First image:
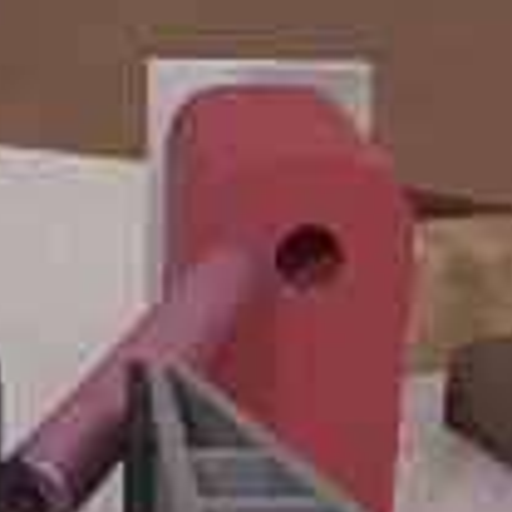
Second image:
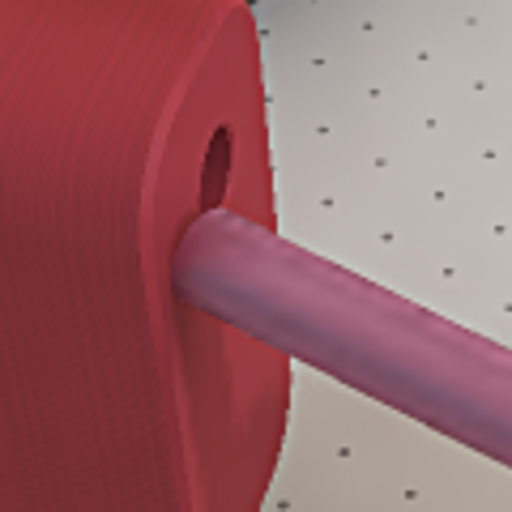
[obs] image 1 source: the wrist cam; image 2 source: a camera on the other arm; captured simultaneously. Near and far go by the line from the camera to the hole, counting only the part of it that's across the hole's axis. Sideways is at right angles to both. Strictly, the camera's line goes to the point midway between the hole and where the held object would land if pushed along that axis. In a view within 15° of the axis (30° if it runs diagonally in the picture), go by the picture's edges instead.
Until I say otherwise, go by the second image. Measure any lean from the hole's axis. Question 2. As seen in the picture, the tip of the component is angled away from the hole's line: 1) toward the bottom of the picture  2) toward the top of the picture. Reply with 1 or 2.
2
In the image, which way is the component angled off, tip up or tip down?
Tip up
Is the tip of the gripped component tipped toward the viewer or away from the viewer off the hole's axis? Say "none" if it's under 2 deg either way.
Away
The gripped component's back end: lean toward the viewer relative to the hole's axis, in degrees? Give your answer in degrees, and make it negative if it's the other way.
14
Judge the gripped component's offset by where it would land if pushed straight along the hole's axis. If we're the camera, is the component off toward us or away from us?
toward us
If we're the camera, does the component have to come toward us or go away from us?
away from us
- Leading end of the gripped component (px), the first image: (239, 265)
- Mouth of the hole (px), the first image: (309, 260)
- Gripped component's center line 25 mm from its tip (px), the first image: (178, 333)
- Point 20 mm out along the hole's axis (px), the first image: (334, 313)
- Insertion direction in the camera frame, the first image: [0.00, -0.34, 0.94]
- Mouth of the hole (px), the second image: (217, 176)
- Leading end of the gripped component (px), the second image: (202, 254)
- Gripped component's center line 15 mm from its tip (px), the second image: (360, 333)
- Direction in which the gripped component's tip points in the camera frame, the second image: [-0.86, -0.40, 0.31]
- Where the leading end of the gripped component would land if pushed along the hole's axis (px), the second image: (183, 251)
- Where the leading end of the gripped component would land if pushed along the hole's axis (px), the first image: (238, 261)
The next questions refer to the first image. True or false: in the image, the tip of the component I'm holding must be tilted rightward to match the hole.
False
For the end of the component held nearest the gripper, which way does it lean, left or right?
left
